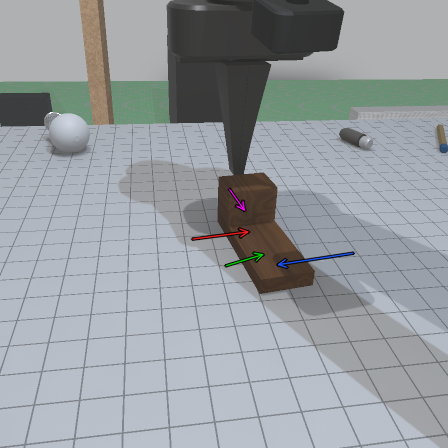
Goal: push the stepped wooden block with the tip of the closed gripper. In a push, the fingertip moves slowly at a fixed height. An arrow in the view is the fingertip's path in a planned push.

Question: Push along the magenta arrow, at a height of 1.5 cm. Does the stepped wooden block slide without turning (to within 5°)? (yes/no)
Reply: yes
